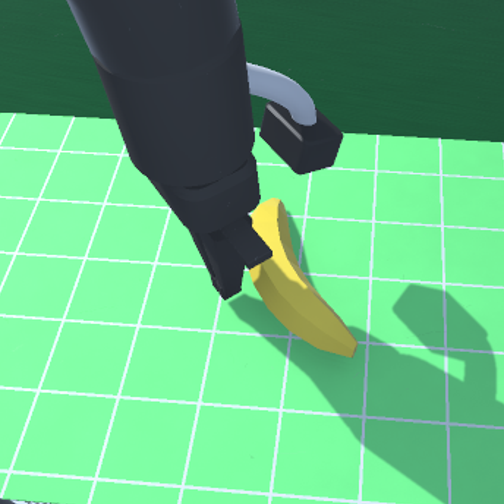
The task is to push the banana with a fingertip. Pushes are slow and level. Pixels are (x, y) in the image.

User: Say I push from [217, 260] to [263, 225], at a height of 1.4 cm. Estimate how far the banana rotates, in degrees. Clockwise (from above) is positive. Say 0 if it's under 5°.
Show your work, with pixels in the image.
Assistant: In the image, it goes mostly right.
The center of mass is at [285, 274].
The push's line passes above the center of mass.
Pushing right, above the center of mass, turns it clockwise.
Answer: 20
